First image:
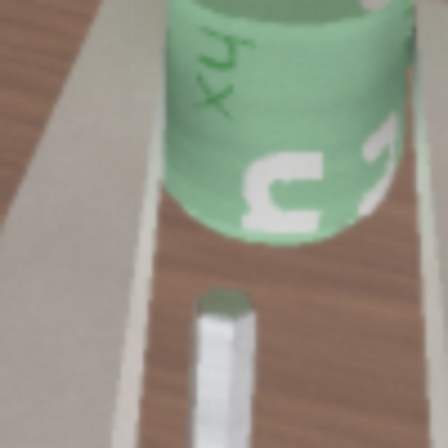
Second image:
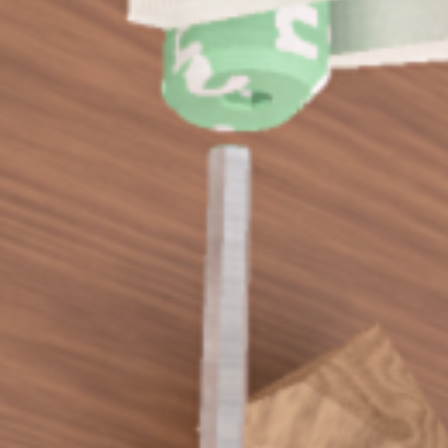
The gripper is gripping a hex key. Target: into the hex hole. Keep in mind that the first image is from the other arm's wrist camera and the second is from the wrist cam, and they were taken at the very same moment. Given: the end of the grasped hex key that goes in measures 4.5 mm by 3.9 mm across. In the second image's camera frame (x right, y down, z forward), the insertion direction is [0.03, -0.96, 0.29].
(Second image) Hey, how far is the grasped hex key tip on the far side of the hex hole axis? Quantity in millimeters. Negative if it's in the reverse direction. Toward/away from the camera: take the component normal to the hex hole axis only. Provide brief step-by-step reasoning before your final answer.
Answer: The second image: tip at (231, 150), hex hole at (245, 100)
The first image: tip at (224, 301), hex hole at (282, 181)
Let g be the gap along the axis, d the offset away from the second image's camera, and s the offset to the right in the second image
s ≈ -1.4 mm
In the second image it looks 5.1 mm out along the axis: 0.93 g + 0.37 d = 5.1
In the first image it looks 8.0 mm out along the axis: 0.89 g - 0.4 d + 0.23 s = 8.0
Solving: g = 7.3 mm, d = -4.6 mm
Answer: -4.6
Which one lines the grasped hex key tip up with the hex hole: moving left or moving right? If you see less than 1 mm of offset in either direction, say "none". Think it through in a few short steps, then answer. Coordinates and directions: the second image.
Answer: Tip at (231, 150), hex hole at (245, 100)
Gap along the axis ≈ 7.3 mm
Pushed straight in, it lands at (233, 83)
Its miss has a component of 13.2 px left
Scale that way ≈ 9.69 px/mm
Offset = 13.2 / 9.69 = 1.4 mm
Answer: Right
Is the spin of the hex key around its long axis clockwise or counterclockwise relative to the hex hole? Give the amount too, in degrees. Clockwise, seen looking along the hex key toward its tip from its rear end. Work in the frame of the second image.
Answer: 0°
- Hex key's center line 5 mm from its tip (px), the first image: (221, 369)
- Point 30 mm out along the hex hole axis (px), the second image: (237, 381)
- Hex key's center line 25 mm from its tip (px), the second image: (223, 394)
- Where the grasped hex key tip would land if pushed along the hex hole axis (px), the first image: (230, 201)
